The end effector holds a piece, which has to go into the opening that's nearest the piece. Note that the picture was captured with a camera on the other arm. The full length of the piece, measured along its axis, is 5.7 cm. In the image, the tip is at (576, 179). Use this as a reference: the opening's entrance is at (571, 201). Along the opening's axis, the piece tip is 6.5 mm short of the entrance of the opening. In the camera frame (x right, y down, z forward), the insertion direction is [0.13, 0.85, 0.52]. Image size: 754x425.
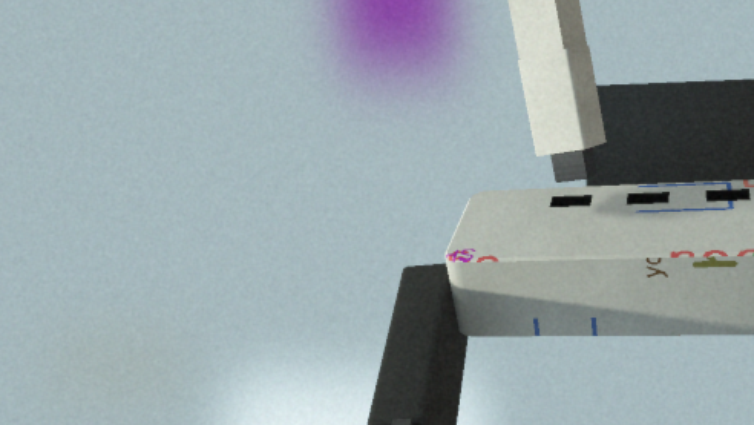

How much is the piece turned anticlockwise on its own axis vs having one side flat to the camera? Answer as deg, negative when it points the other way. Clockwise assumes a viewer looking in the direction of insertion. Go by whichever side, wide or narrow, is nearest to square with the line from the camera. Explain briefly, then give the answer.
Across its tip, its midline runs from (561, 181) to (592, 177)
Square to the camera, that would run from (558, 182) to (595, 175)
So it's rolled about 33° clockwise
Final answer: -33
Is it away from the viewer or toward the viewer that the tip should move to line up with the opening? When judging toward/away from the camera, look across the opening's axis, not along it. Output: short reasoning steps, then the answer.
Tip at (576, 179), opening at (571, 201)
Gap along the axis ≈ 6.5 mm
Pushed straight in, it lands at (579, 211)
Its miss has a component of 11.4 px toward the viewer
Scale that way ≈ 2.47 px/mm
Offset = 11.4 / 2.47 = 4.6 mm
Final answer: Away
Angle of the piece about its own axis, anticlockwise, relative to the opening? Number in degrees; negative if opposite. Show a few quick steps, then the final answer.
Across its tip, its midline runs from (561, 181) to (592, 177)
Matched to the opening, that would run from (558, 182) to (595, 175)
So it's rolled about 24° clockwise
Final answer: -24
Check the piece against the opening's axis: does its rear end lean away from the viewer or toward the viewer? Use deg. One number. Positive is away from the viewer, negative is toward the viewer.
19
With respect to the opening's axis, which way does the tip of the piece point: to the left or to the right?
Right
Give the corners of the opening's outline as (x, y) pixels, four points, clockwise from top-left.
(552, 196), (592, 194), (590, 205), (549, 207)
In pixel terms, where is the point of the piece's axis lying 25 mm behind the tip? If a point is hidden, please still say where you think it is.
(550, 35)
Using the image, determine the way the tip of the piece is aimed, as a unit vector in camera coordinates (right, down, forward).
[0.20, 0.96, 0.20]
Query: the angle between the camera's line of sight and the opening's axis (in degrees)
64 degrees
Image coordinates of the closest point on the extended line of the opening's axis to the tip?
(567, 169)
